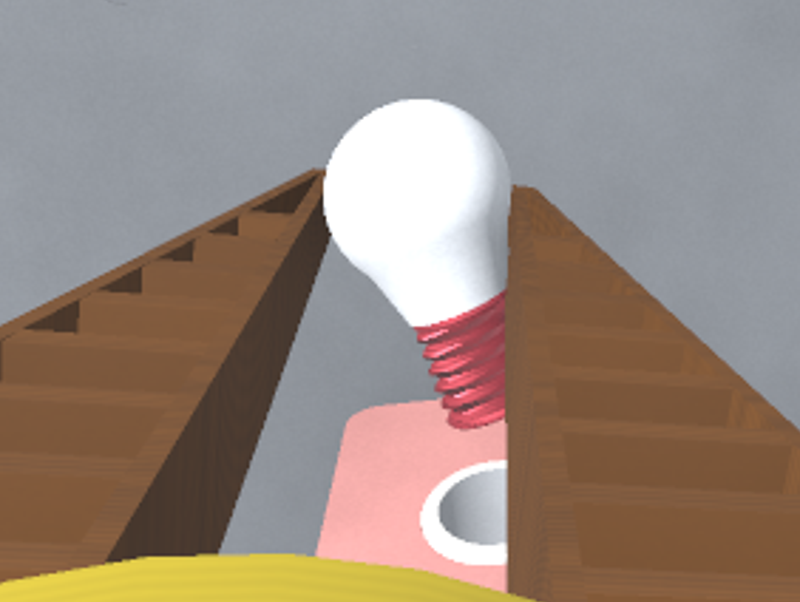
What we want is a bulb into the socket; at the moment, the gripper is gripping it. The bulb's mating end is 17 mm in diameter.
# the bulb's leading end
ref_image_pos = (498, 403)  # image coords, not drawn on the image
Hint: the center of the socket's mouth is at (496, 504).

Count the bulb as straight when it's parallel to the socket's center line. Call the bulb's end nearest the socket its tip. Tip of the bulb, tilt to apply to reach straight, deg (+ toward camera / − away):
-11°
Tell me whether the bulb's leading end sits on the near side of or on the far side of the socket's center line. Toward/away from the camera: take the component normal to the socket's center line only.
Far side
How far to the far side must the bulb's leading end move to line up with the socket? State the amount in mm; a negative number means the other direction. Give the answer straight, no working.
-5.8
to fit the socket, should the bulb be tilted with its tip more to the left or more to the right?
left
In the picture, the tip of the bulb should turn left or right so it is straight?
left
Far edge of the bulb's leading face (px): (499, 386)
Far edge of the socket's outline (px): (494, 469)
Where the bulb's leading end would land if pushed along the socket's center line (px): (503, 480)
